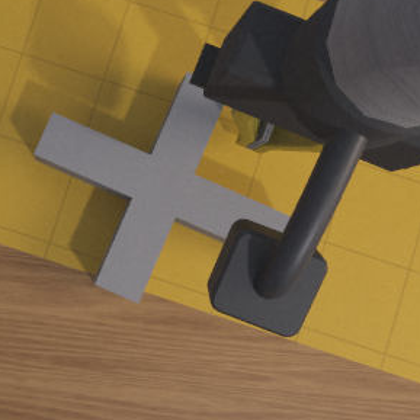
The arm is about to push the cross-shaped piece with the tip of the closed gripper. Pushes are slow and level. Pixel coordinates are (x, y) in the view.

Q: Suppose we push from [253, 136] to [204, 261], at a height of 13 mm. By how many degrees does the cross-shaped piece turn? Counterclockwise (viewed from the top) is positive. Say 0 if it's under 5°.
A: -35
